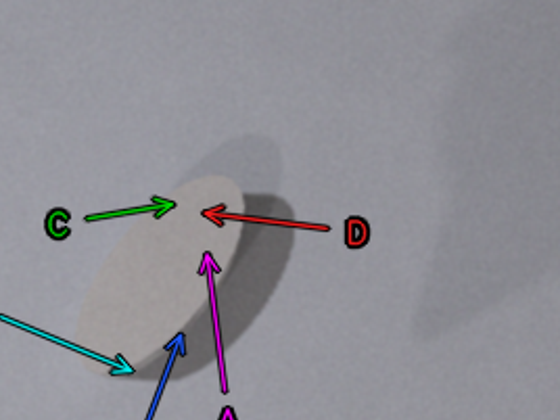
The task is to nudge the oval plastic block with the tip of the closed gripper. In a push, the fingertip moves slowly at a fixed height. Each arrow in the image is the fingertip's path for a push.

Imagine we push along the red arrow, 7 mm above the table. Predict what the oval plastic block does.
It slides, and turns counterclockwise by about 25° (seen from above).
